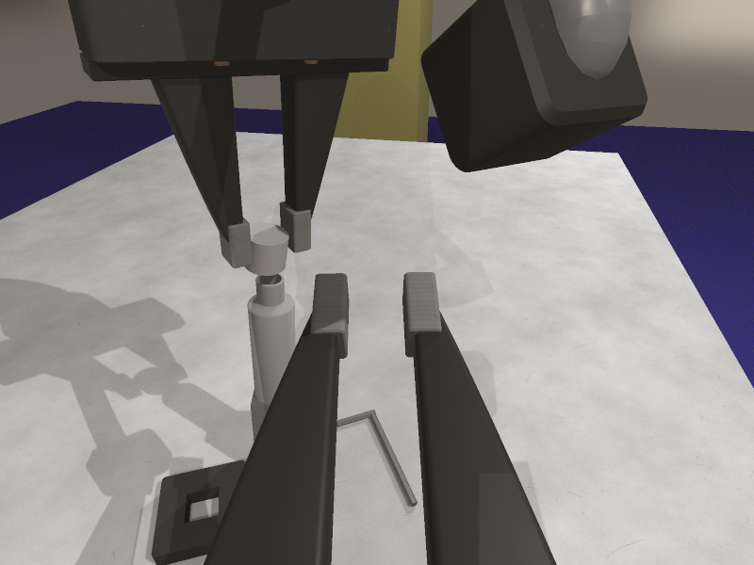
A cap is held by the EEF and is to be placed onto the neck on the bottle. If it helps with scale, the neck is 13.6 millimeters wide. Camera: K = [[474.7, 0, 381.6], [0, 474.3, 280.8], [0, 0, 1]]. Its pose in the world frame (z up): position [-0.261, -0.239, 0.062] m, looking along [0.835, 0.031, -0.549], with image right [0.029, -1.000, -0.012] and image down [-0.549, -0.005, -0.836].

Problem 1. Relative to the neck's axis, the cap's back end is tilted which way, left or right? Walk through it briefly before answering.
Leading end at (264, 263)
10 mm back along its center line: (266, 246)
If it were straight, that would be at (263, 245)
The difference has a component of 2.5 px right
At about 2.22 px/mm, that's 2.5 / 2.22 = 1.1 mm
Its back end leans asin(1.1 / 10) = 6° that way, so its leading end points left
Answer: Right

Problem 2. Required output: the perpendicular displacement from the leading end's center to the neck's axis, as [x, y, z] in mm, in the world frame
[0.9, -1.9, -0.2]

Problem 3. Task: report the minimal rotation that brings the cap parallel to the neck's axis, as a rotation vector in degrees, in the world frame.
[-7, 2, 0]

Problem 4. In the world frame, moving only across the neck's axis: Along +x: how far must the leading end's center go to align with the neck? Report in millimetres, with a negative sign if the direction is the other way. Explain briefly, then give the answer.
Move right ≈ 2.1 mm, along [0.25, -0.96, -0.10]
Move to the far side ≈ 0.3 mm, along [0.97, 0.25, 0.02]
x: 2.1 × 0.25 + 0.3 × 0.97 = 0.8 mm
Answer: 0.8

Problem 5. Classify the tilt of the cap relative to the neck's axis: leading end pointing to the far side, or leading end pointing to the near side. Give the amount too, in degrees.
4 degrees to the far side

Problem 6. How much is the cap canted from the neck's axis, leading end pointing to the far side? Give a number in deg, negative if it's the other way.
4
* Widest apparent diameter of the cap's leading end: 43 px
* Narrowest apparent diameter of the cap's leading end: 24 px
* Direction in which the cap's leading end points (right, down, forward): [-0.21, 0.80, 0.57]
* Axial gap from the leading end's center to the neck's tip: 8.7 mm
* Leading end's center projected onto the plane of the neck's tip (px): (265, 279)
